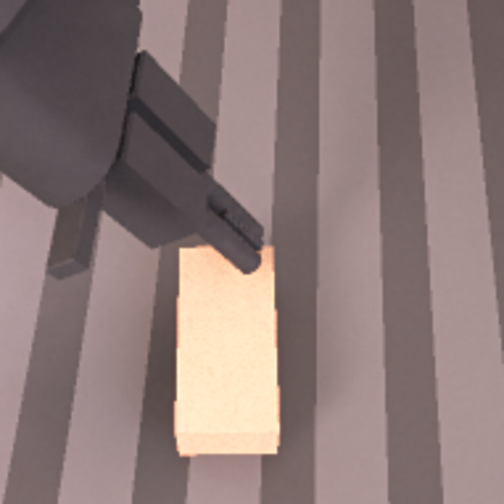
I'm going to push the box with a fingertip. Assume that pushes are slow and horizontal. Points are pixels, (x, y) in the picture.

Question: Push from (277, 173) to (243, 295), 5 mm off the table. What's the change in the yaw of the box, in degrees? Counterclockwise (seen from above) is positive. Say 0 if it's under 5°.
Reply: 0
